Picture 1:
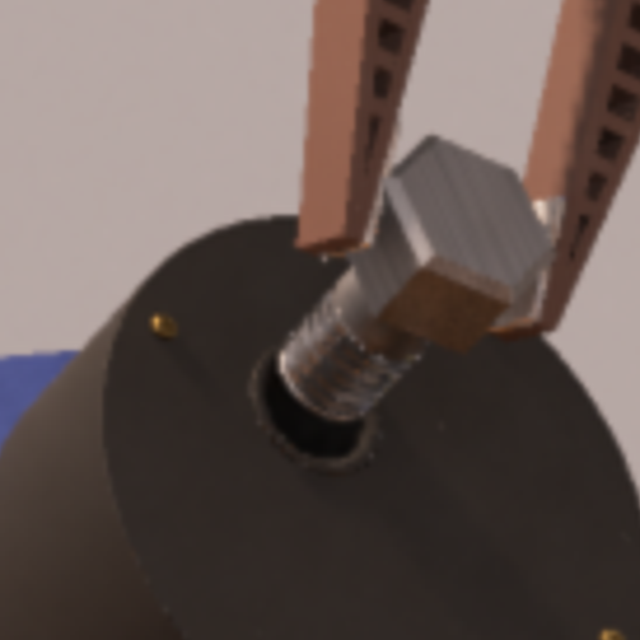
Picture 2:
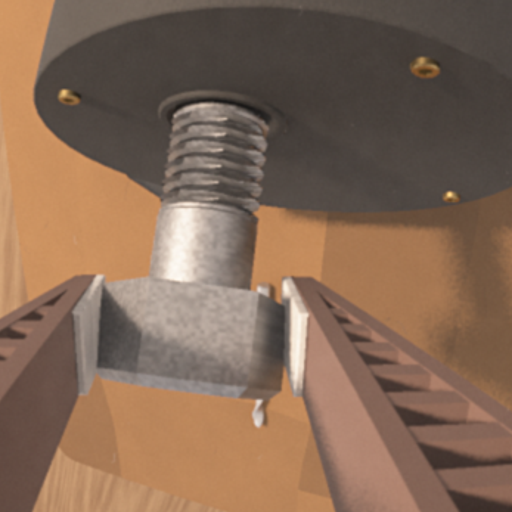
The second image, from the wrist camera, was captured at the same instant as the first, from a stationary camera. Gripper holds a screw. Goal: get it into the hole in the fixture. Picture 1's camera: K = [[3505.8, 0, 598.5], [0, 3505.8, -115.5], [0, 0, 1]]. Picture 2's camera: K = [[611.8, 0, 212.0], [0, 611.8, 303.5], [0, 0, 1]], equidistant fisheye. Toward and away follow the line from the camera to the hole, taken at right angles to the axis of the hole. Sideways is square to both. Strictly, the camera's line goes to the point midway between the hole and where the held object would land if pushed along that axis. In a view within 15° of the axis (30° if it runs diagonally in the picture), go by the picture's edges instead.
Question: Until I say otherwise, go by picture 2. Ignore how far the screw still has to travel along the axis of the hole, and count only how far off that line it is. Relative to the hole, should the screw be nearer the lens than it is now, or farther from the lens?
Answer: Farther
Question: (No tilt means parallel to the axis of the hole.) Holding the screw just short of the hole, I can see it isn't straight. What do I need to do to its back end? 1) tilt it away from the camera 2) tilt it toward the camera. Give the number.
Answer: 1
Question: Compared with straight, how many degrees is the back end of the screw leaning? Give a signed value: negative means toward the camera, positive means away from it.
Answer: -2.4°
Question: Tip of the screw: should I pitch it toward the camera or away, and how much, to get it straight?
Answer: Toward, 2.4°
